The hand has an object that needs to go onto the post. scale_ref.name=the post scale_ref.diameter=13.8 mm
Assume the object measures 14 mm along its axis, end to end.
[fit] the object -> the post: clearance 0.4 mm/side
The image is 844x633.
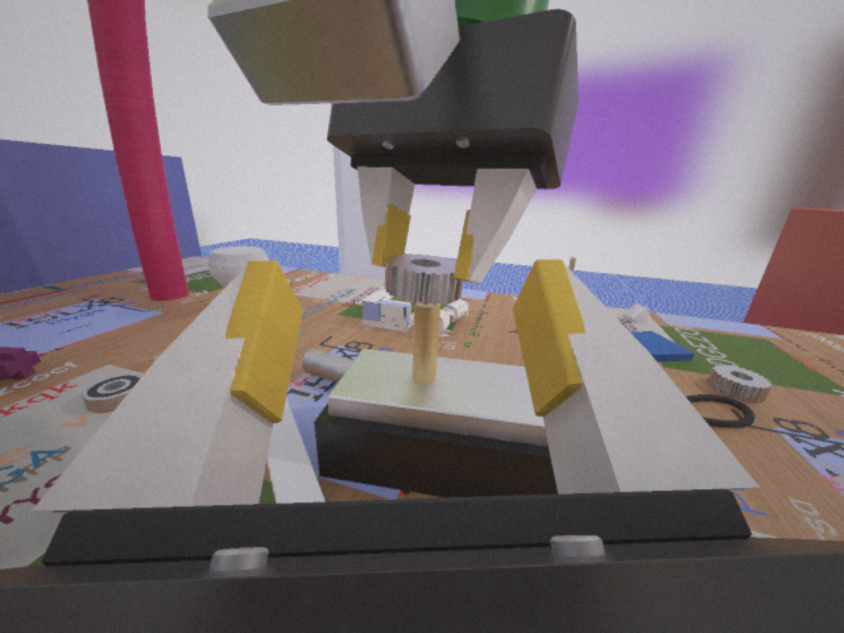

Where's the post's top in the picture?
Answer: (427, 302)

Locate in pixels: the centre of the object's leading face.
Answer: (422, 290)

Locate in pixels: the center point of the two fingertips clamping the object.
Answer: (424, 274)

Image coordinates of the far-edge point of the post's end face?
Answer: (427, 298)

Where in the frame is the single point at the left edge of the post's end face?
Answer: (414, 302)

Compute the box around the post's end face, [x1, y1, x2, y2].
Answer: [414, 298, 440, 307]

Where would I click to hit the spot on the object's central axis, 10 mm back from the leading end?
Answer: (425, 270)

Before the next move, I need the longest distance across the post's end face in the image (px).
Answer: 27 px

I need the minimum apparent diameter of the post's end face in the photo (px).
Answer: 9 px

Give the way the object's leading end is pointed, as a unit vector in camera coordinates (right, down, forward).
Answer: [-0.10, 0.91, 0.39]

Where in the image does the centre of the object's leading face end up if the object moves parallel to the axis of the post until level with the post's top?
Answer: (422, 307)

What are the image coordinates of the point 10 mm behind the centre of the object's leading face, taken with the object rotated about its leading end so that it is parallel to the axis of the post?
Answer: (423, 270)

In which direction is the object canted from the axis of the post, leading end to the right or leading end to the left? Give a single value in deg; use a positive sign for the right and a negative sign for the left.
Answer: -3.4

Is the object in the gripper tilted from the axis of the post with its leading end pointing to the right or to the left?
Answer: Left

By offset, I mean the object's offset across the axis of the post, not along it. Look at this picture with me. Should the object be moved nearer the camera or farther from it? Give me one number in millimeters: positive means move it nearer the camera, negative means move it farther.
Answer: -7.7 mm

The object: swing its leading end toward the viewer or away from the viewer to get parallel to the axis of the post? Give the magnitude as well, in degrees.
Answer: Toward, 1.7 degrees

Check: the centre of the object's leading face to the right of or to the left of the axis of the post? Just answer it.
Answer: Left

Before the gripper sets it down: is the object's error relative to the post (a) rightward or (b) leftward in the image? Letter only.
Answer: b

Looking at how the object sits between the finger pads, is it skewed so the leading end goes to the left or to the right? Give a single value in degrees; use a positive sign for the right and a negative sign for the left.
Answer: -3.8

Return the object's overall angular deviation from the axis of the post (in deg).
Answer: 3.8 degrees
